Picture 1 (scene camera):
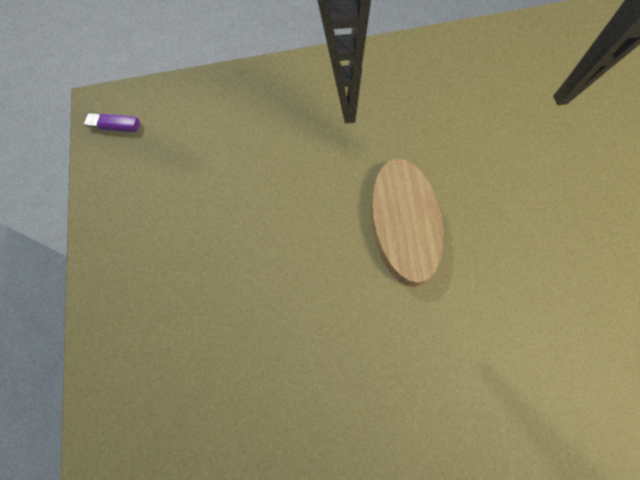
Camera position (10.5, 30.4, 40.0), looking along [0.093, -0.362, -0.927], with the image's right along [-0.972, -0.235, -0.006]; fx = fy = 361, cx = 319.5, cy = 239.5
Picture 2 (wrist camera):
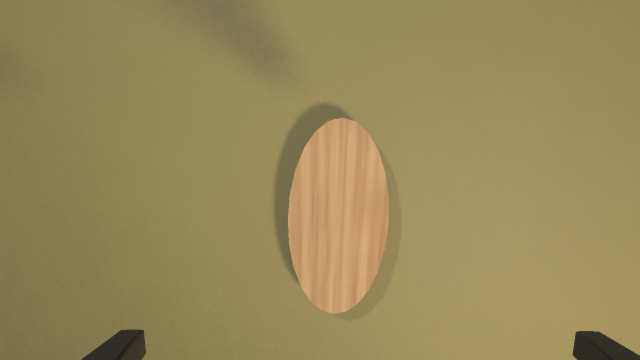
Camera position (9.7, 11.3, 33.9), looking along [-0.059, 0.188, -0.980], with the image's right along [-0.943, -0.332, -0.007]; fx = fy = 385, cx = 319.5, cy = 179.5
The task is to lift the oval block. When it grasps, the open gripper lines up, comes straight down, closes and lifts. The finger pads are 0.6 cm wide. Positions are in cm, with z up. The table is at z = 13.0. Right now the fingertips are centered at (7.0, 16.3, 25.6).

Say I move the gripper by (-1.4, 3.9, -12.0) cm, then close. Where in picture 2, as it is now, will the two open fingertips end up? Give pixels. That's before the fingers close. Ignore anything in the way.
(248, 277) and (428, 277)

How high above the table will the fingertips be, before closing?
0.6 cm

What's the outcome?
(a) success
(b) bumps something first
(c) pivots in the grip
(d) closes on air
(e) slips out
a

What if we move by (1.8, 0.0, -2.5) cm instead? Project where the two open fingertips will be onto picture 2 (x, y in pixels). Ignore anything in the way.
(125, 272) and (464, 272)

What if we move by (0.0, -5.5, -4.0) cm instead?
(245, 115) and (573, 115)

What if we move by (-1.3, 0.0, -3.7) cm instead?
(231, 285) and (536, 286)

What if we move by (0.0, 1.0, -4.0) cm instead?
(189, 297) and (486, 297)

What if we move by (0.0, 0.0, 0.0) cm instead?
(145, 340) and (574, 341)
